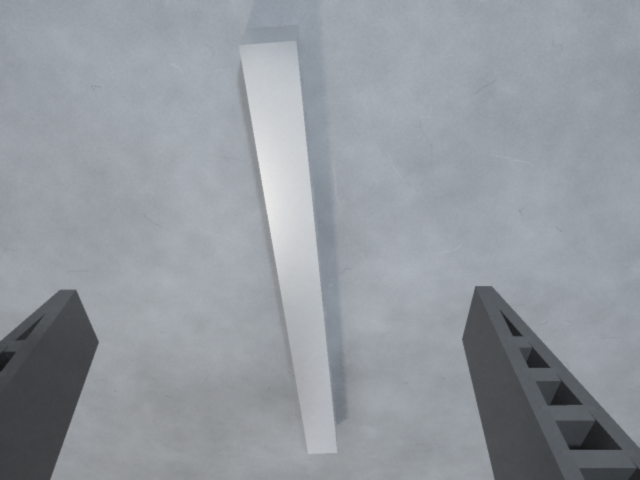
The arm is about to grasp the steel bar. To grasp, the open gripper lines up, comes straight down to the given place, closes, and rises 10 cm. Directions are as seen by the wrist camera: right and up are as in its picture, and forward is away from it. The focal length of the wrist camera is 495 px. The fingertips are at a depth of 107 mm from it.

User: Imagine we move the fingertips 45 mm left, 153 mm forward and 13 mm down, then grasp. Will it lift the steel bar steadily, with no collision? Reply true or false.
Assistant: false
